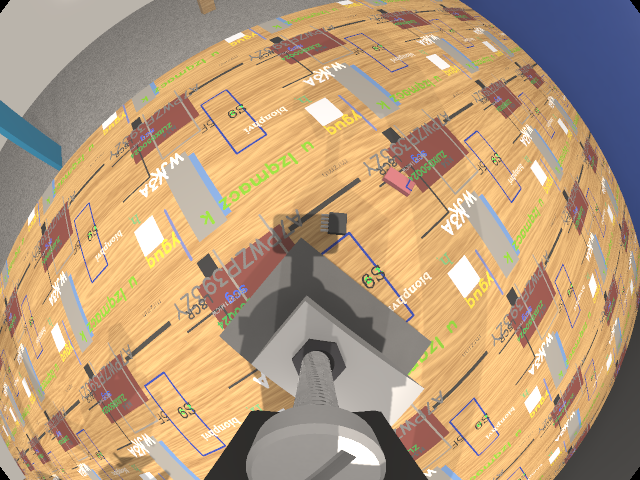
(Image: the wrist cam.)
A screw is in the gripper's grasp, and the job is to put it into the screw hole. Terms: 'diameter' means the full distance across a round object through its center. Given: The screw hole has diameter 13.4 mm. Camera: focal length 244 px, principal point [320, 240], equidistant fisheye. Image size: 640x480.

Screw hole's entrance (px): [319, 364]
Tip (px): [315, 363]
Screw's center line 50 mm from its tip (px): [315, 419]
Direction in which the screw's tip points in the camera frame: [-0.02, 0.21, 0.98]
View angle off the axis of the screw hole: 18.3°
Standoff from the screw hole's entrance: 1.3 mm
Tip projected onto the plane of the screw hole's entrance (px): [315, 362]

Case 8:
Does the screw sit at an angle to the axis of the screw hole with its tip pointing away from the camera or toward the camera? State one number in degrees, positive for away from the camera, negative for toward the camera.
1.4

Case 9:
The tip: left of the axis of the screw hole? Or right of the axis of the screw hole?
Left

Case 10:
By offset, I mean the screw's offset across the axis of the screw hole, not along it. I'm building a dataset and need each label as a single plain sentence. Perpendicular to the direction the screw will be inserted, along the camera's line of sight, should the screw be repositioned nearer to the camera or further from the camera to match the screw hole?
It should be repositioned further from the camera.

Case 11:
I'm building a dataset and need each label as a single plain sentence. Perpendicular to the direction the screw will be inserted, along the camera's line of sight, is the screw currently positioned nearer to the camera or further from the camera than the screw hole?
It is positioned nearer to the camera.

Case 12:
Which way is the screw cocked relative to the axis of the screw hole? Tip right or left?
Right

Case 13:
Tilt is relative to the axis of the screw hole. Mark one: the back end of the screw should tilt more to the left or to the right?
right
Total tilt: 2.1°
